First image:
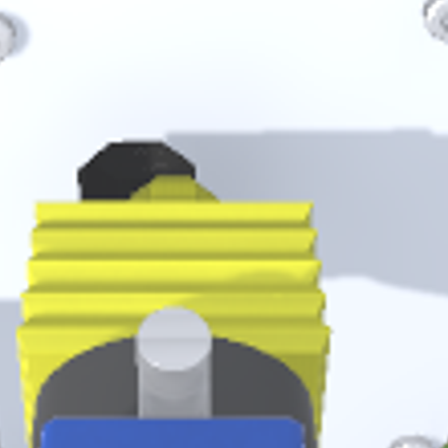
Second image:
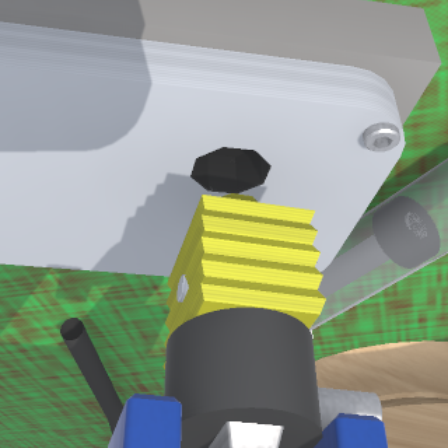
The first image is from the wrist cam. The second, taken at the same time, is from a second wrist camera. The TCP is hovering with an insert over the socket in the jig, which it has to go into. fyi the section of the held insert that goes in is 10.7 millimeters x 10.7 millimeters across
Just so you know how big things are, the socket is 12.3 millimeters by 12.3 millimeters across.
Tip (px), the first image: (173, 207)
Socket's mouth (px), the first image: (137, 186)
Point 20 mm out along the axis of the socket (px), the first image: (138, 339)
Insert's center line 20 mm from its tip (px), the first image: (173, 376)
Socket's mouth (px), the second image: (230, 171)
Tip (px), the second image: (235, 209)
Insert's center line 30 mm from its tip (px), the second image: (240, 391)
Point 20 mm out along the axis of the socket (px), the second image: (236, 282)
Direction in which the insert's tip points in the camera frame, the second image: [0.00, -0.70, 0.71]
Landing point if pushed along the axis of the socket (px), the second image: (233, 185)
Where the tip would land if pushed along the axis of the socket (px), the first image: (172, 174)
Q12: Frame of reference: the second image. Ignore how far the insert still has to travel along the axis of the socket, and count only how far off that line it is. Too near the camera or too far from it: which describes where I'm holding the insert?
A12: Too far from it.
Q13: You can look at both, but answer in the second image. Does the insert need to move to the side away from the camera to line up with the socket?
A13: No
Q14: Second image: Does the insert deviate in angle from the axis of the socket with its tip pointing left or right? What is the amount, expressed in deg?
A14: Right, 1°
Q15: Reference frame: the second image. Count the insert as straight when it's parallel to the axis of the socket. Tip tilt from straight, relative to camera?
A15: 2° away from the camera.
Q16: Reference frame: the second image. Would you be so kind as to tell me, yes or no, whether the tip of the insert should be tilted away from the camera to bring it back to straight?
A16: No
